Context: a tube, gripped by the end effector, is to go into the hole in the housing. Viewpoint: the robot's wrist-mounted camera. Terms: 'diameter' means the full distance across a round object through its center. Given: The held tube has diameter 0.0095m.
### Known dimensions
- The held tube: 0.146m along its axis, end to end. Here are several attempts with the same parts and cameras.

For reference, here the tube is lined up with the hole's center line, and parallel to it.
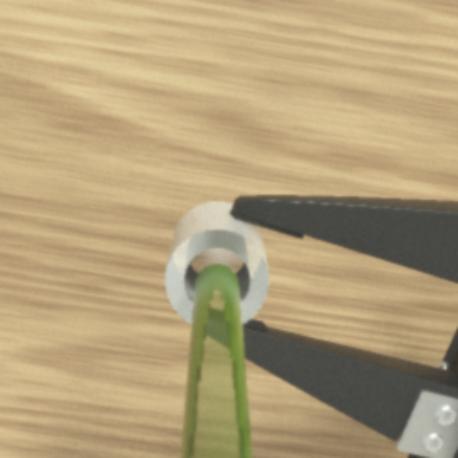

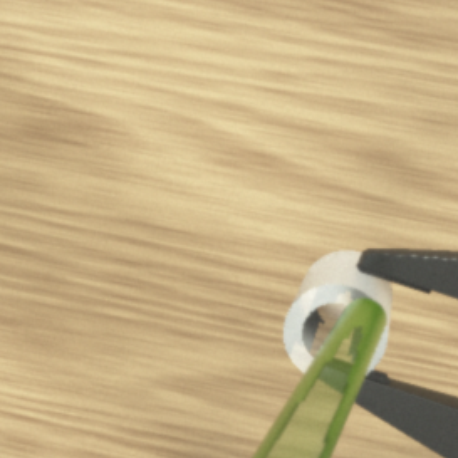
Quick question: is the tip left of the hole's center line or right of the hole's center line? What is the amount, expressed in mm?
right, 5 mm
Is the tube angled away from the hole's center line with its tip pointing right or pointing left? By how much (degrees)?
right, 4 deg
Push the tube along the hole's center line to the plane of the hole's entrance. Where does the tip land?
x=365, y=315

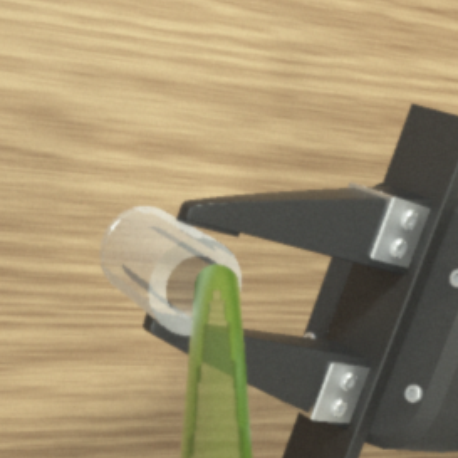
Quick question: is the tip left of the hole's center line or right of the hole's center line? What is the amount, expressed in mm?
0 mm
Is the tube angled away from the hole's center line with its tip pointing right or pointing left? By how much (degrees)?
right, 24 deg
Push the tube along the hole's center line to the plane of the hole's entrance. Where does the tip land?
x=195, y=272

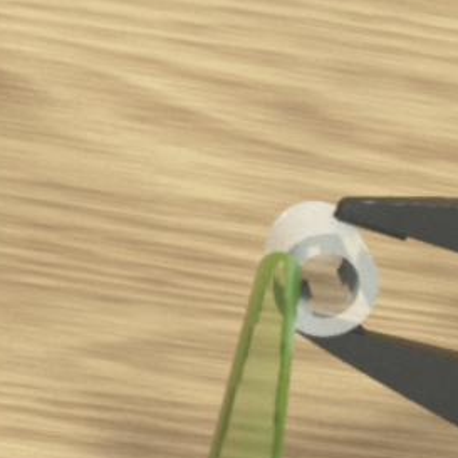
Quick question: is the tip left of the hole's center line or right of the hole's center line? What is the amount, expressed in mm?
left, 9 mm
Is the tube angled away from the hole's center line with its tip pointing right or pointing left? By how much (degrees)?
right, 6 deg
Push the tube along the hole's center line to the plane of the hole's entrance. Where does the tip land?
x=278, y=271
